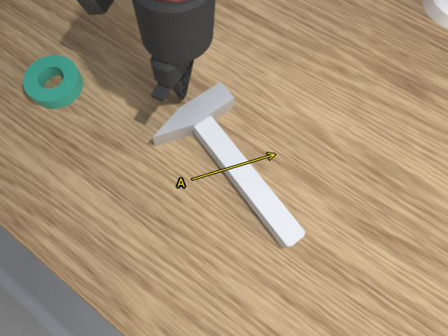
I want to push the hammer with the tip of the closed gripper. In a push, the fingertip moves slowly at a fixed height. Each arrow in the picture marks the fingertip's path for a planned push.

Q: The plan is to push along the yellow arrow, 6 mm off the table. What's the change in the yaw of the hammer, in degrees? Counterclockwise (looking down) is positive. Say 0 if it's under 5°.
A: 39
